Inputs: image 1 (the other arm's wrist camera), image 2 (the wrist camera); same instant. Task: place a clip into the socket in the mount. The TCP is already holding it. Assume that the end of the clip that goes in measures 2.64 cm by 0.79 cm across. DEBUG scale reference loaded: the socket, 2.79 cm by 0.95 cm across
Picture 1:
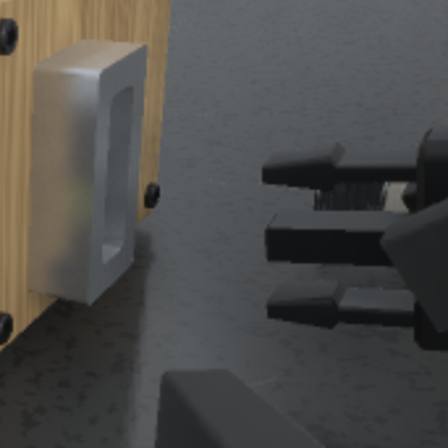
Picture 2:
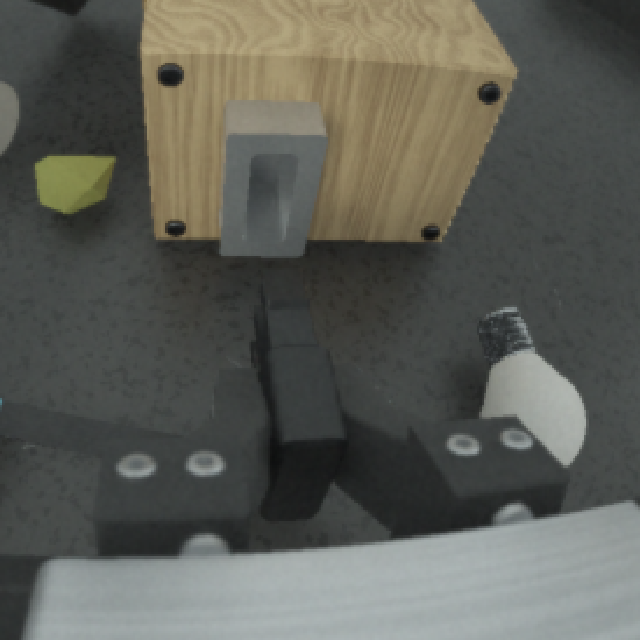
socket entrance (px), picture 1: [117, 176]
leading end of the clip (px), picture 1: [270, 235]
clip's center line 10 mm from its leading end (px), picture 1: [344, 237]
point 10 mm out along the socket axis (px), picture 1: [180, 185]
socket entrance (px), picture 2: [269, 201]
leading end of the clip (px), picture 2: [274, 311]
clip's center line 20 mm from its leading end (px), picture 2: [287, 396]
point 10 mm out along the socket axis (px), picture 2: [273, 237]
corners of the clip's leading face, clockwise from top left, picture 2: [258, 269], [301, 268], [286, 347], [250, 348]
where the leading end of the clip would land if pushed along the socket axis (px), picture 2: [265, 218]
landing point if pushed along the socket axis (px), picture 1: [115, 209]
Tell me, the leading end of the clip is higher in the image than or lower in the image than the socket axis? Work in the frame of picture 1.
lower
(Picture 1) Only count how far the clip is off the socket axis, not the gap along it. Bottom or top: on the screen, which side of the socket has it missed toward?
bottom
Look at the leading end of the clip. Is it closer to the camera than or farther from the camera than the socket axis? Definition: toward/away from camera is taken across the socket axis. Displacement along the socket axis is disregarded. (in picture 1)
farther
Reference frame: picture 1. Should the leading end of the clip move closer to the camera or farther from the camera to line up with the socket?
closer
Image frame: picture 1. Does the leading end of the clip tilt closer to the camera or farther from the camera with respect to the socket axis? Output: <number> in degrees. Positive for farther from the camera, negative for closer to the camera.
+1
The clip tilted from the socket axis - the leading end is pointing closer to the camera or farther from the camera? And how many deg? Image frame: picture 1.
1° farther
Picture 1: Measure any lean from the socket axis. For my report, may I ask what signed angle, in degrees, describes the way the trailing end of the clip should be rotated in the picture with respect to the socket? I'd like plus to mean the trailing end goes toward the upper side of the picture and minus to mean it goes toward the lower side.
-8°
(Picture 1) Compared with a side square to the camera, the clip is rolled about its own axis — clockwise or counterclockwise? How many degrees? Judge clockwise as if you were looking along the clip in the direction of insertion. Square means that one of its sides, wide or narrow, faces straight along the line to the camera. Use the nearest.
21° counterclockwise
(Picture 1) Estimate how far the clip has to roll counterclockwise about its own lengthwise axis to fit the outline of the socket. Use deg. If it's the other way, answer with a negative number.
0
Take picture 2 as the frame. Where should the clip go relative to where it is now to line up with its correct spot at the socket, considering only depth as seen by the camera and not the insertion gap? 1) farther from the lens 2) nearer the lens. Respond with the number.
2
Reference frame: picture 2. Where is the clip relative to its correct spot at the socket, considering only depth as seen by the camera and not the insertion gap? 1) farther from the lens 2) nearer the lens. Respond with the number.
1
